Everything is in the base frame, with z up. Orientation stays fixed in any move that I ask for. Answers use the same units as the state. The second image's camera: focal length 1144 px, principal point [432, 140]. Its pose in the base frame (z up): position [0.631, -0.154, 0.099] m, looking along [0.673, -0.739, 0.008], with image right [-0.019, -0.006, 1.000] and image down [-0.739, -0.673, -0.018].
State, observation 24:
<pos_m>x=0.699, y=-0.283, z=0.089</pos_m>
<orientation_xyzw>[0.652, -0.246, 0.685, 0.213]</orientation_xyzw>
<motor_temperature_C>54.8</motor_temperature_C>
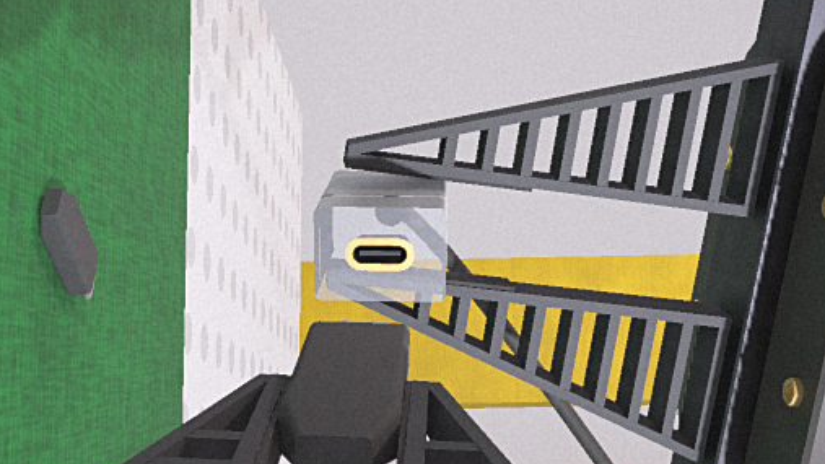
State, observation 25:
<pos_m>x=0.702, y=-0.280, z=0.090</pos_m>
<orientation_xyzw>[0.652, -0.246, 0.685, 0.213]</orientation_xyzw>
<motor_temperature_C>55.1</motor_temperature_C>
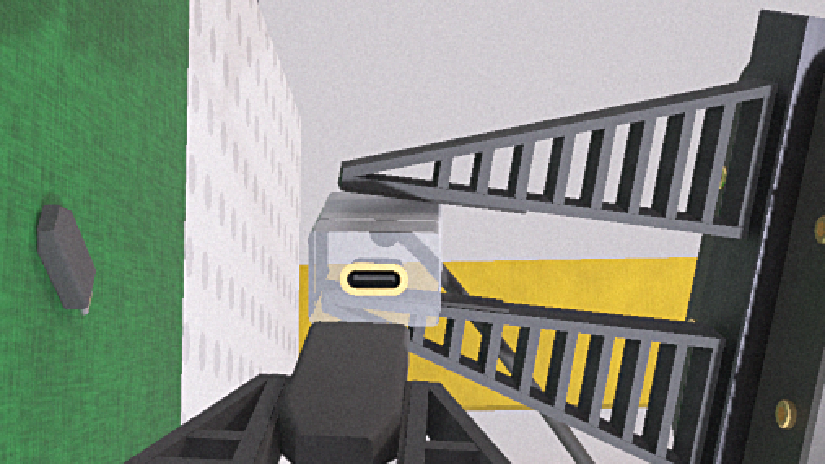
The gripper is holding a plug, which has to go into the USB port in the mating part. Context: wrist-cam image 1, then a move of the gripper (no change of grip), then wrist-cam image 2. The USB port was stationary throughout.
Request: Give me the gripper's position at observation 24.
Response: x=0.699, y=-0.283, z=0.089
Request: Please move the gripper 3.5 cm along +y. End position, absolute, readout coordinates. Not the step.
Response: x=0.702, y=-0.245, z=0.090
